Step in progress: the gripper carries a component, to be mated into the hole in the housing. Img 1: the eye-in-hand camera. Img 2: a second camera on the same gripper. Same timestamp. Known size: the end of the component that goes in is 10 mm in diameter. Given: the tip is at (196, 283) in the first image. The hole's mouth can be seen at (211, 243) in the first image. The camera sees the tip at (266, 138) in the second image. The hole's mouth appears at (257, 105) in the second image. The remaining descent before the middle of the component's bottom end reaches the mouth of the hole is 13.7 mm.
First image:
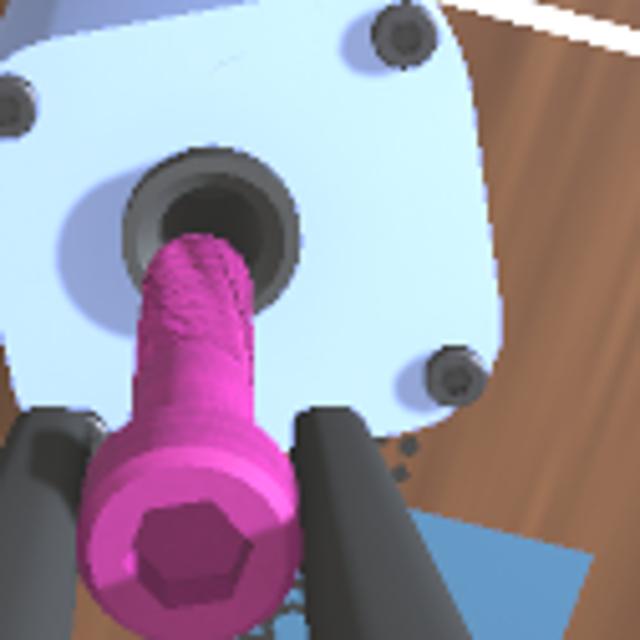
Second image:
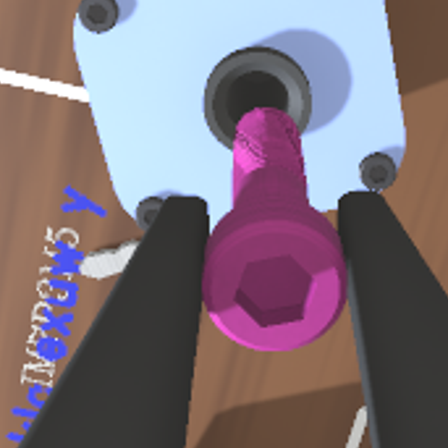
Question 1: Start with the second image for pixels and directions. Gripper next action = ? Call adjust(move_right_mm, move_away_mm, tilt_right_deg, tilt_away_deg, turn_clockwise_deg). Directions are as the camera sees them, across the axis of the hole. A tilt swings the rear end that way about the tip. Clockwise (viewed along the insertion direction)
adjust(-1.5, -0.7, -1, 1, 0)
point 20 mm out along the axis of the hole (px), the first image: (213, 315)
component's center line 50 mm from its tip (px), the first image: (188, 543)
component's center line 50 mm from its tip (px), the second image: (274, 284)
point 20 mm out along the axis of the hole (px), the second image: (256, 148)
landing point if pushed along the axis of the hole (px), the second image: (266, 109)
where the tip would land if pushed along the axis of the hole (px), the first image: (196, 236)
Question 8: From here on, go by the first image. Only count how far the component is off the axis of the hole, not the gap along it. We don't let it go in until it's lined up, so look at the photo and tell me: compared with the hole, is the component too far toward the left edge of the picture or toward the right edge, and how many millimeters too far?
Toward the left edge, 1.4 mm
